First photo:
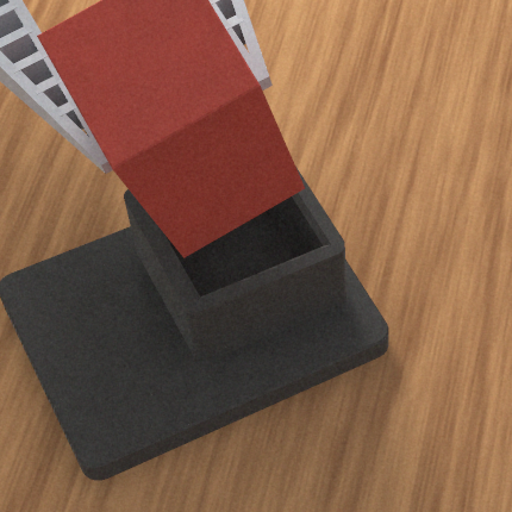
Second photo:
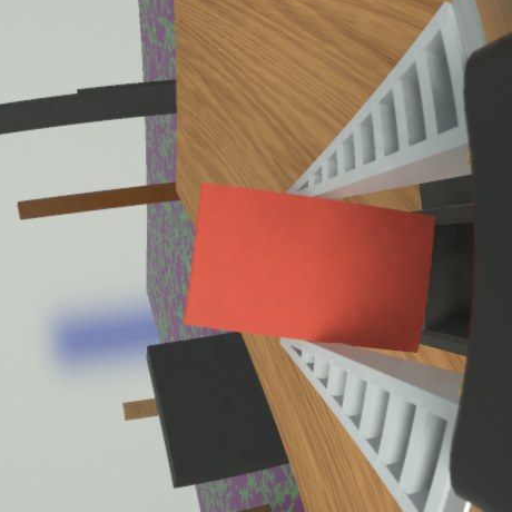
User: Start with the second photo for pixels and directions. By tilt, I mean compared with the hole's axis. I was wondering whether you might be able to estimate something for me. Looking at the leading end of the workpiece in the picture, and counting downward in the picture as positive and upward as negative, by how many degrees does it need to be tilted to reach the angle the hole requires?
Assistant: -17°

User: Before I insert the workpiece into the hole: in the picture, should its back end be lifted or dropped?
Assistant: Dropped

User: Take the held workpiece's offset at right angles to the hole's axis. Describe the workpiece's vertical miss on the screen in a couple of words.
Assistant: Too far up

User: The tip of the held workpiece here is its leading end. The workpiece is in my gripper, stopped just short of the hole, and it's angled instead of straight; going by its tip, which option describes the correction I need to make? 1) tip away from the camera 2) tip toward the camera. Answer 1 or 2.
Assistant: 1

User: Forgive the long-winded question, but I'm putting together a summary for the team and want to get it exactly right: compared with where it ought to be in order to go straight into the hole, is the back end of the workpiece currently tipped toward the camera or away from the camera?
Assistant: Away
